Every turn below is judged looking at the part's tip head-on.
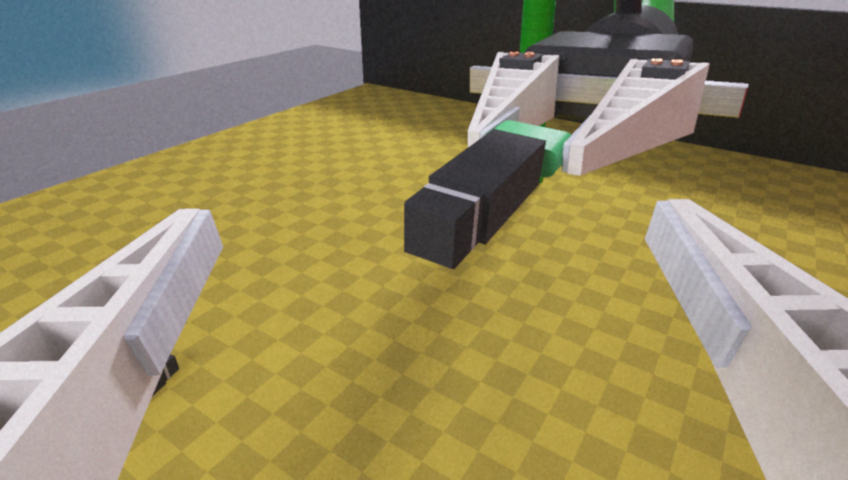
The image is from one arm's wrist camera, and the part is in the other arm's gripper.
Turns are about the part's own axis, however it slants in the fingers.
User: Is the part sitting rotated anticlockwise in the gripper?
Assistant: no
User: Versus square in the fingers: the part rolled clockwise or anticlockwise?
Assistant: clockwise
